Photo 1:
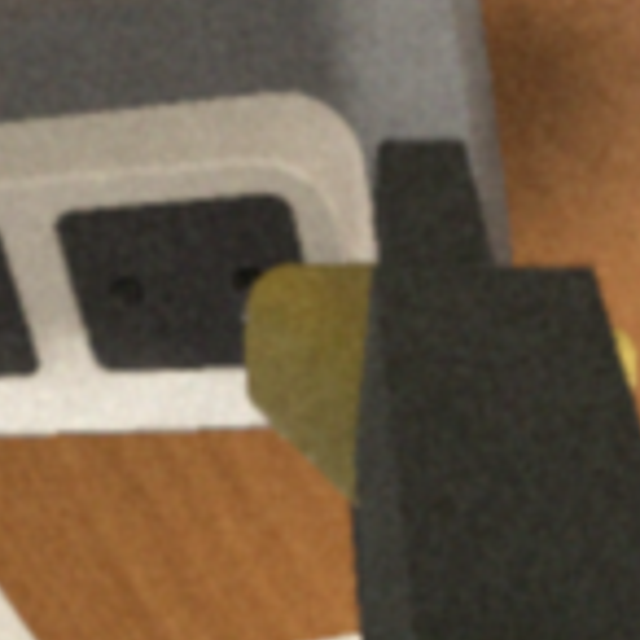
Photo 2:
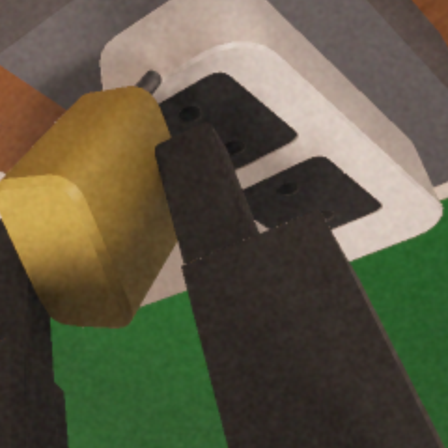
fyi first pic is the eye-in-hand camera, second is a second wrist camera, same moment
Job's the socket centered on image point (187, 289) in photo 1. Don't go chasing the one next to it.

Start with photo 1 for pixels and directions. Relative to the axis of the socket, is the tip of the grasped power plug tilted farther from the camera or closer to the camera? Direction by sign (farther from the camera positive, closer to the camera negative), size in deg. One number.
+26.2

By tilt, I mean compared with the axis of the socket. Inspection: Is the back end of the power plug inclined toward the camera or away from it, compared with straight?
The back end is inclined 26.2° toward the camera.

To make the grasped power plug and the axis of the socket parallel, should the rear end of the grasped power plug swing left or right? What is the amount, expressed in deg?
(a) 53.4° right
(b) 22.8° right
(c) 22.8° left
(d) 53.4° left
c

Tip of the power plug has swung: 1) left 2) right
1

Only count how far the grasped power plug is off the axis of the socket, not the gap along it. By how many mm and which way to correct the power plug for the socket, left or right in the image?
17.2 mm left

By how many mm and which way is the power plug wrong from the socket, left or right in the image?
17.2 mm right

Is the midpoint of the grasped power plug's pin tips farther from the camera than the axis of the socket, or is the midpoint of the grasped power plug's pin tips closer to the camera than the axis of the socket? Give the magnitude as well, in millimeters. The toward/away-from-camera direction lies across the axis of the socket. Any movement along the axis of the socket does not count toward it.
closer, 9.5 mm

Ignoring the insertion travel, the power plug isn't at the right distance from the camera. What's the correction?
Move it farther from the camera.

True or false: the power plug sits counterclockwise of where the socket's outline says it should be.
False.

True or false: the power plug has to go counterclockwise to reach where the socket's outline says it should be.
True.
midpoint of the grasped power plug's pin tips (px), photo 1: (311, 298)
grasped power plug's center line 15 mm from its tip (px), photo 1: (353, 326)
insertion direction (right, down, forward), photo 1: [0.22, -0.43, 0.88]
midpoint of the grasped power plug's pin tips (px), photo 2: (167, 113)
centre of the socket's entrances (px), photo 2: (212, 132)
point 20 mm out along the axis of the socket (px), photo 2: (228, 198)
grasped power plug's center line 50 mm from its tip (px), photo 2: (73, 238)
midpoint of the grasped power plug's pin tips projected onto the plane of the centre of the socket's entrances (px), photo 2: (164, 96)
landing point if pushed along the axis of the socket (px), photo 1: (317, 277)
